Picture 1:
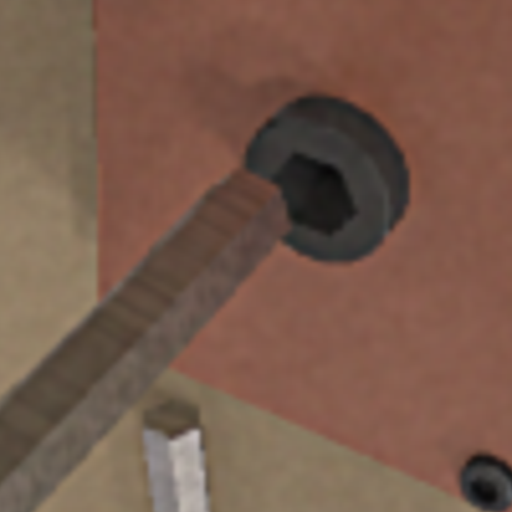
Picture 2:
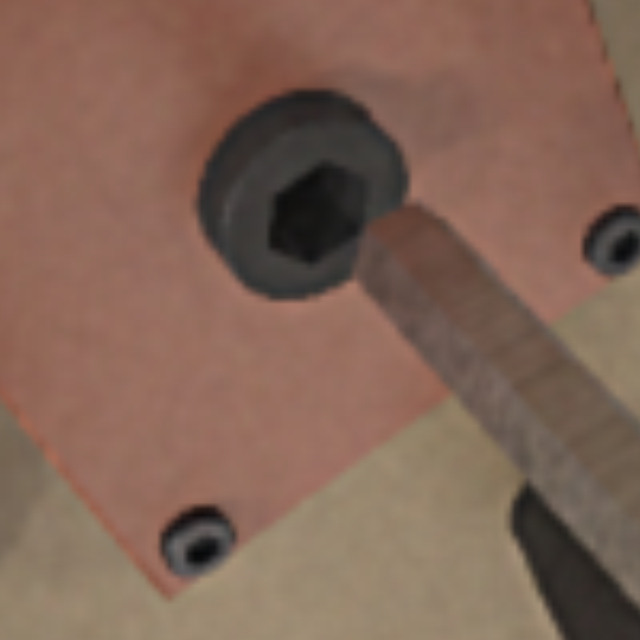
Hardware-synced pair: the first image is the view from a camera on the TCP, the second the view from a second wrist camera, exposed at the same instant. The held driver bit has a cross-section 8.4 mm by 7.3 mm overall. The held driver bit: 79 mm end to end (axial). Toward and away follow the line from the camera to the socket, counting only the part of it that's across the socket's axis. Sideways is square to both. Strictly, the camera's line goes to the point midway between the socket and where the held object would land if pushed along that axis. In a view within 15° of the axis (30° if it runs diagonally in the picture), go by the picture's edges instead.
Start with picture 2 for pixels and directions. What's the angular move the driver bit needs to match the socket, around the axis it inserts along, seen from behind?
10 degrees counterclockwise
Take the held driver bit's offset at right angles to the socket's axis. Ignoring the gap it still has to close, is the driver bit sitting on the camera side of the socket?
No
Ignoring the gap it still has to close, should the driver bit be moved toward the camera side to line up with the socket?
Yes
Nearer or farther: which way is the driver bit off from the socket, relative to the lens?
Farther
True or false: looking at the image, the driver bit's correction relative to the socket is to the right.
False
